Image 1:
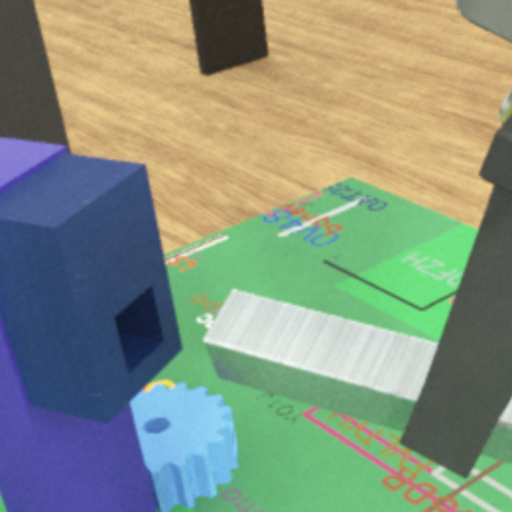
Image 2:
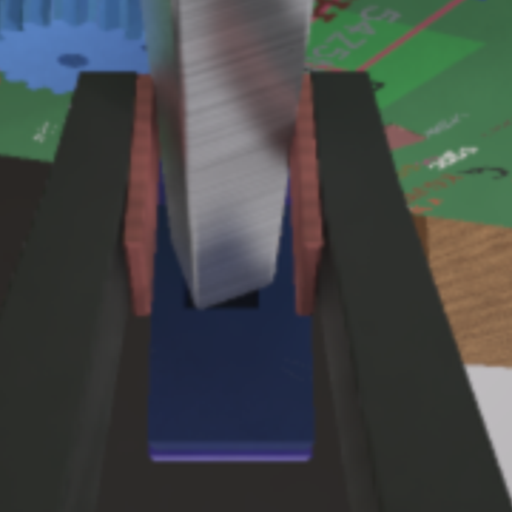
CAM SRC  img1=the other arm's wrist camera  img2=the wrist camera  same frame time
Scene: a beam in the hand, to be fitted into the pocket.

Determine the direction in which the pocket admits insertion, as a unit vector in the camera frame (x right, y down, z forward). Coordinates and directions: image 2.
[0.00, 0.34, 0.94]

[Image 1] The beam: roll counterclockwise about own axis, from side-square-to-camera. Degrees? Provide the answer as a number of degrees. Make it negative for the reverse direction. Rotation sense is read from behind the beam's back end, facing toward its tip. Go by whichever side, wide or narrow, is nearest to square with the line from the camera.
-31

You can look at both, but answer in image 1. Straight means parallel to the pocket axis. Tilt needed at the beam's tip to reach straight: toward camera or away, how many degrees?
Away, 3°

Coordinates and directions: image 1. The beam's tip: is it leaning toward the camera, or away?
toward

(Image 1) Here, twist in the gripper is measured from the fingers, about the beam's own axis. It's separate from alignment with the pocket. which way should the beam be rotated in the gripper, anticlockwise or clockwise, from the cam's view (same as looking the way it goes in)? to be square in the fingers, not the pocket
clockwise

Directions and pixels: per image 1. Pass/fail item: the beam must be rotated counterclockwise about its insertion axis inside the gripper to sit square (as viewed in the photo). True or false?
False

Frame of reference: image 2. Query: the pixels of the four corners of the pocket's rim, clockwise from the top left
[184, 235], [258, 235], [258, 308], [183, 308]

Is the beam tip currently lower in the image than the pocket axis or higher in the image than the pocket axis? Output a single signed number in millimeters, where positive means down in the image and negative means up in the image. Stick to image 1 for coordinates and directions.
-2.6

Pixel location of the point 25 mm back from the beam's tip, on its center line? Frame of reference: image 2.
[221, 208]

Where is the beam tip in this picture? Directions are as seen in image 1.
[226, 334]

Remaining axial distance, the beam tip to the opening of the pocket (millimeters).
23.6 mm

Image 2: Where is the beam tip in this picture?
[221, 259]

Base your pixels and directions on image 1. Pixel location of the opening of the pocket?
[140, 329]

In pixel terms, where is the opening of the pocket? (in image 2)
[221, 271]

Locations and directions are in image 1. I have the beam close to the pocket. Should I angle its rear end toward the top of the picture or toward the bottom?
Top

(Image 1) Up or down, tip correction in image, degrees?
Down 4°

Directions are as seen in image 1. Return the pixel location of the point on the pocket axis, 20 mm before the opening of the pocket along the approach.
[215, 344]

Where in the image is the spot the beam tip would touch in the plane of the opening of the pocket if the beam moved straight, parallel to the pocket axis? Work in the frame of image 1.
[136, 317]

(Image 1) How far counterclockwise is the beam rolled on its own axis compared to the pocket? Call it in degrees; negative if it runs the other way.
20

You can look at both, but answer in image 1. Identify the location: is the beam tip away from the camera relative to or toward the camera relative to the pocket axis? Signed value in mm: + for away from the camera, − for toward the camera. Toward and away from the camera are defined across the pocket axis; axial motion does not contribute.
-2.2

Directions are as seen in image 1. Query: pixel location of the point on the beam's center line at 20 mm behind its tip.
[307, 357]

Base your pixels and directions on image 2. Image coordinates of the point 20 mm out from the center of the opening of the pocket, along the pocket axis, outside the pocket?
[220, 246]

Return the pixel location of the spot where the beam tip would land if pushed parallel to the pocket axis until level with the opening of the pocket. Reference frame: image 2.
[222, 287]

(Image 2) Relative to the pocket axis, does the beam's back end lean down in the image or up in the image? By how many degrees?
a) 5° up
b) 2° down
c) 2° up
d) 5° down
a
